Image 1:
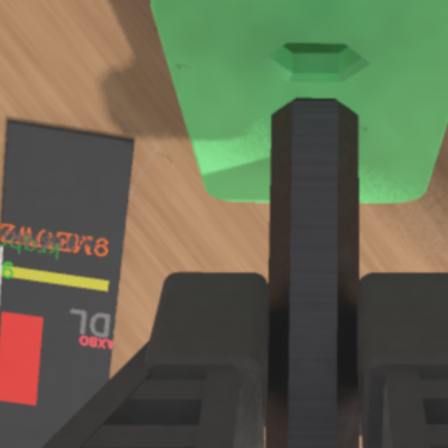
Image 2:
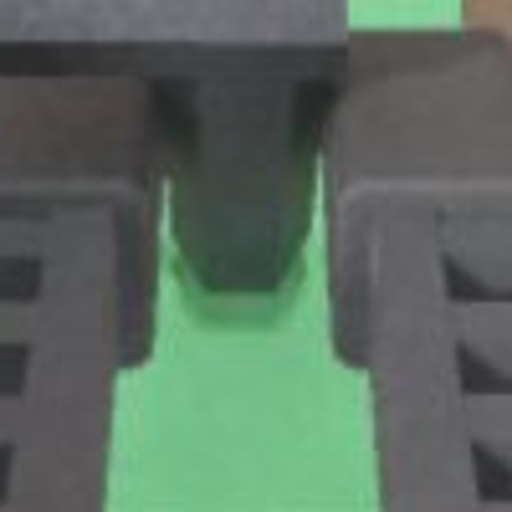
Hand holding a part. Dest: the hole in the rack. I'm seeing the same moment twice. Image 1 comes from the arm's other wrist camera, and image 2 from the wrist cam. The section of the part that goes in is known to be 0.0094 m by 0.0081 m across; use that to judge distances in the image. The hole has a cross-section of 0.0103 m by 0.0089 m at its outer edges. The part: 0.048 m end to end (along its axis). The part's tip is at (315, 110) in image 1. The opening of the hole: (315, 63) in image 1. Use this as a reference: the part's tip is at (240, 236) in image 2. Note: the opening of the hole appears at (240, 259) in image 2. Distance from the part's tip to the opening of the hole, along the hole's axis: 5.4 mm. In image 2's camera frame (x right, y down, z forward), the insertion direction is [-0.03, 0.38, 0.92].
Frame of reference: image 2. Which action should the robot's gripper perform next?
It's lined up and straight, so guide it straight in.
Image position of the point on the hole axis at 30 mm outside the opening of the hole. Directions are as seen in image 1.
(314, 336)
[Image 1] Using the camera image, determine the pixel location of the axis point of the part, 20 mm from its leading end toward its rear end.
(313, 292)
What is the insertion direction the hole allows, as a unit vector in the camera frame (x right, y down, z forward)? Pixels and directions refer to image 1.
[0.00, -0.97, 0.24]
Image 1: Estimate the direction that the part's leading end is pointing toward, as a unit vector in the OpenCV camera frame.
[0.00, -0.97, 0.24]
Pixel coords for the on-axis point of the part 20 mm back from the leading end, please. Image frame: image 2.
(242, 140)
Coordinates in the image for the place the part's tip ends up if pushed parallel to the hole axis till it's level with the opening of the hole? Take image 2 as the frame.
(240, 258)
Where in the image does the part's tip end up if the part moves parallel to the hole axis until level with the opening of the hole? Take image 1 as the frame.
(315, 63)
